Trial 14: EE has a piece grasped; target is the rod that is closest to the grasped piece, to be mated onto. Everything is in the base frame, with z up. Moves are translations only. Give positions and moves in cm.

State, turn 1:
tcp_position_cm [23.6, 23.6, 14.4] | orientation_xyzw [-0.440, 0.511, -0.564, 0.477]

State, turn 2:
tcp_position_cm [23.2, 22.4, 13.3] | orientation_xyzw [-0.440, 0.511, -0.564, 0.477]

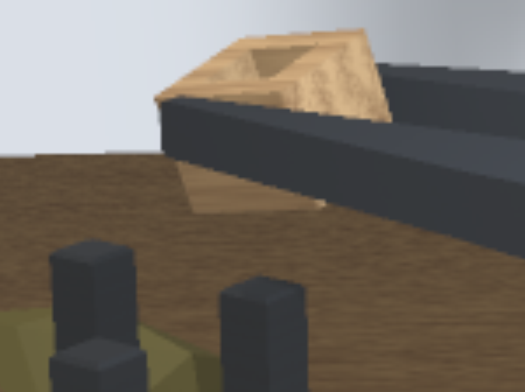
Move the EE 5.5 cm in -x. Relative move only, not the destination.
[-5.5, 0.0, 0.0]
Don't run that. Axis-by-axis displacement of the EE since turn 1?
[-0.4, -1.2, -1.1]
